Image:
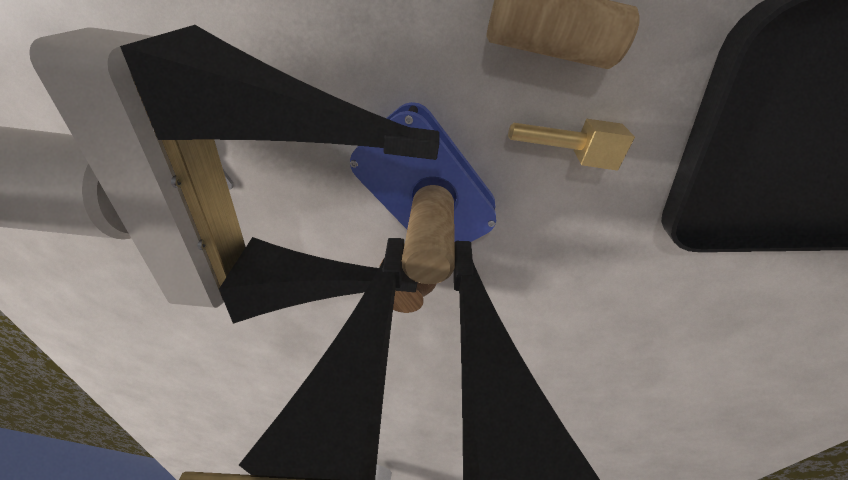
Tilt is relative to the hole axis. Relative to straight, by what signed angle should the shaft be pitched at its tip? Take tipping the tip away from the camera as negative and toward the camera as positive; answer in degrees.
+3°
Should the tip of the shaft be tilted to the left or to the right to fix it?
The tip should be tilted to the right.
